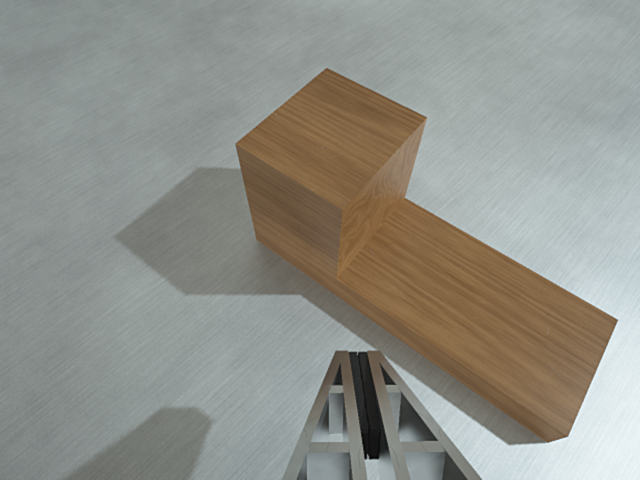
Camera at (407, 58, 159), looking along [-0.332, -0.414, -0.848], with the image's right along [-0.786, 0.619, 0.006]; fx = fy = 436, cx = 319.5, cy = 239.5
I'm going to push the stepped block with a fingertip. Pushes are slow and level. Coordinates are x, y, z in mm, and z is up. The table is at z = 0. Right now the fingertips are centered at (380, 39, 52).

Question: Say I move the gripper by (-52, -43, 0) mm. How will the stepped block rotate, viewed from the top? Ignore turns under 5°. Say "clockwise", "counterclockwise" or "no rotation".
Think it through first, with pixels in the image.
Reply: The push goes from (357, 363) to (392, 161).
In the image, it goes mostly up.
The center of mass is at (377, 226). Projected to the push's height, it's at (388, 172).
The push's line passes through the center of mass.
Pushing up, through the center of mass, slides it with almost no turn.
Answer: no rotation

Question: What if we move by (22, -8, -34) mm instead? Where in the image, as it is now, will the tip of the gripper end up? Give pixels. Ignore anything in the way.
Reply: (277, 421)
